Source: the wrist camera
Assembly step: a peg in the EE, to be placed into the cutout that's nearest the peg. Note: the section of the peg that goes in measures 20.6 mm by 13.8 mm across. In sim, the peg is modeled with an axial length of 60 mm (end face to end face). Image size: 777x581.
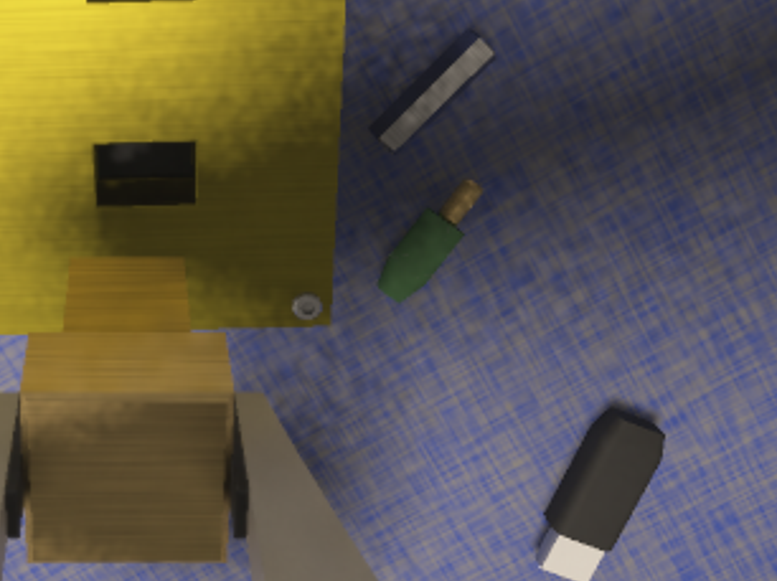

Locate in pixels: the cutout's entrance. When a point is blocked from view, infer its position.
[145, 175]
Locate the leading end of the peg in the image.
[126, 291]
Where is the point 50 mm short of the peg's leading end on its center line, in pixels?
[126, 445]
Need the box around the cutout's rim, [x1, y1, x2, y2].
[94, 141, 196, 207]
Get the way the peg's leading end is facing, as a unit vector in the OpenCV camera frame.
[0.00, -0.42, 0.91]
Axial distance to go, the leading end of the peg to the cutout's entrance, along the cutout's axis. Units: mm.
35.6 mm
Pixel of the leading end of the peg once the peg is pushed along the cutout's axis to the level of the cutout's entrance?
[126, 215]
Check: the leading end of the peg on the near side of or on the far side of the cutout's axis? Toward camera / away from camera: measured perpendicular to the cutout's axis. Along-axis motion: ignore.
far side
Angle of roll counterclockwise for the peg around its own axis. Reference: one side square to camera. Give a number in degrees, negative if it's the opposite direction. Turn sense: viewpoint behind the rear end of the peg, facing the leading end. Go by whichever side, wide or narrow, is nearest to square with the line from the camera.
0
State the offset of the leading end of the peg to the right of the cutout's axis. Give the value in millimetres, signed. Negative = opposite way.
-4.1
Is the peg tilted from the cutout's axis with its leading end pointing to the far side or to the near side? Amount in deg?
0°
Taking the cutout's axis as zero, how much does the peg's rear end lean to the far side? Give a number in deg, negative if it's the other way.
0
